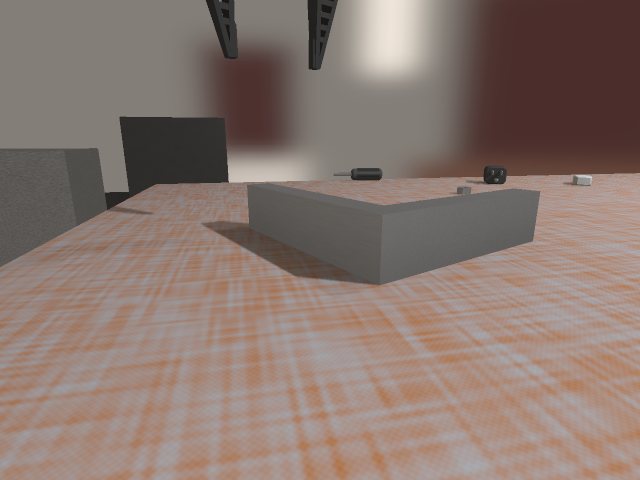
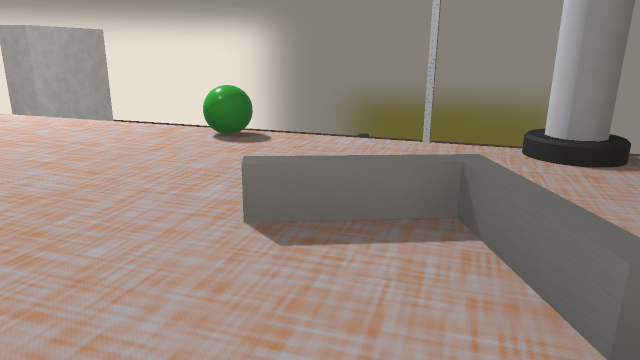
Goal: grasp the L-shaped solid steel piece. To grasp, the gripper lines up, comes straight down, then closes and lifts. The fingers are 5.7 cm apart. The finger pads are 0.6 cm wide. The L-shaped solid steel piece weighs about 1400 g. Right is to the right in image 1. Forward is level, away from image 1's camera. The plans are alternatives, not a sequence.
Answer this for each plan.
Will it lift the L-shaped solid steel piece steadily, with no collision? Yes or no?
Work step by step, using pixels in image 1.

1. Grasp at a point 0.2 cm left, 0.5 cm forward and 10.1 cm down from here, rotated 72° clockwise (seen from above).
Open fingertips: (250, 207) and (308, 215)
Their height above the table: 1.7 cm
Way in: a finger hits the L-shaped solid steel piece at (248, 185).
Answer: No

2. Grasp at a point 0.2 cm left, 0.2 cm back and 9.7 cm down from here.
Open fingertips: (240, 212) and (308, 204)
Their height above the table: 2.1 cm
Way in: clear.
The fingers overlap it by 1.4 cm from their tips.
Width at the pads: 1.8 cm
Once gripped, the pads press on it head-on.
Weight: about 1400 g
Center of mass: (380, 223), 7.9 cm horizontally from the middle of where it's gripped
That's more twist than the pads can resist.
Answer: No
